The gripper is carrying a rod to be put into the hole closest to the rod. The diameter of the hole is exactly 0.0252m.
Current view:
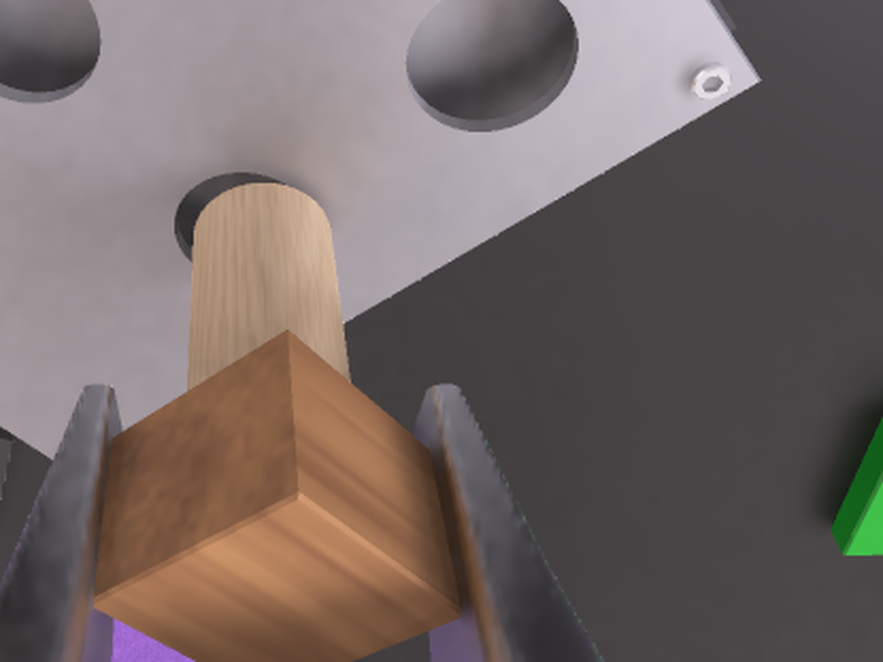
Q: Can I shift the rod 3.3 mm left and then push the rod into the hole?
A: No. Tilt the rod's rear end 5° left, pivoting on its leading end. Then make that move, and push it straight in.
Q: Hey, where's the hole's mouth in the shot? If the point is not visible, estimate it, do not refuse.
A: [244, 231]
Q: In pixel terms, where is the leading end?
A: [262, 239]
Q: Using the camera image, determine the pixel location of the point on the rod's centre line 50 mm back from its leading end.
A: [272, 467]
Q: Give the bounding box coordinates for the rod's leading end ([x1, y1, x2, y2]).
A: [193, 182, 330, 290]
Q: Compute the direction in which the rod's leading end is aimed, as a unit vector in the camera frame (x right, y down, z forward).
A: [0.00, -0.67, 0.74]
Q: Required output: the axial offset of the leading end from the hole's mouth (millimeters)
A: 2.0 mm
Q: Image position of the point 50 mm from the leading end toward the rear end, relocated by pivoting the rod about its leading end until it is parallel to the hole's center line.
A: [241, 468]
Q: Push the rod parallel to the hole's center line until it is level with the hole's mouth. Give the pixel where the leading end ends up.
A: [262, 232]
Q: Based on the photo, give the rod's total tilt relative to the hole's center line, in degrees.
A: 5°
